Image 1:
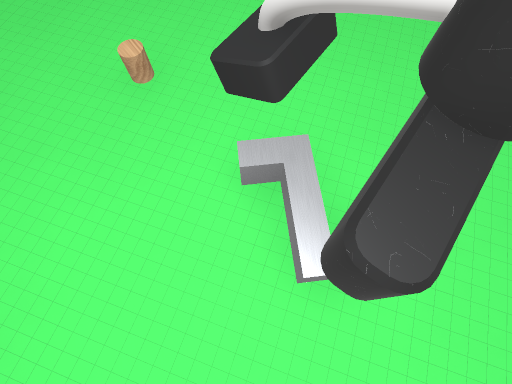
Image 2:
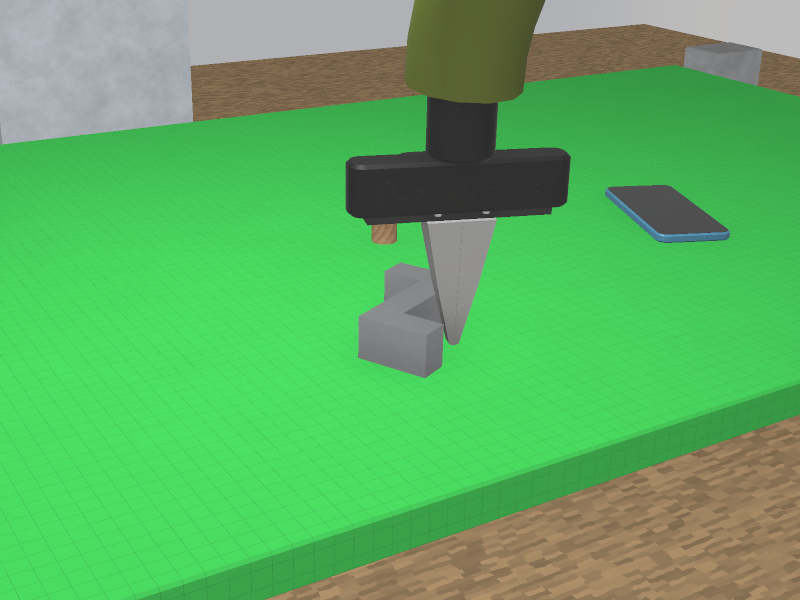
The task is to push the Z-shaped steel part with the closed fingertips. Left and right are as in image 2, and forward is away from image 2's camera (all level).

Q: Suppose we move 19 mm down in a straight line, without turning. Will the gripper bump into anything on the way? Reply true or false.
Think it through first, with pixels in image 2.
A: Path of the gripper's tip: (452, 342) to (451, 366)
Height above the table: 10 mm to -9 mm
After 10 mm, a finger hits the table at (456, 357).
Answer: true
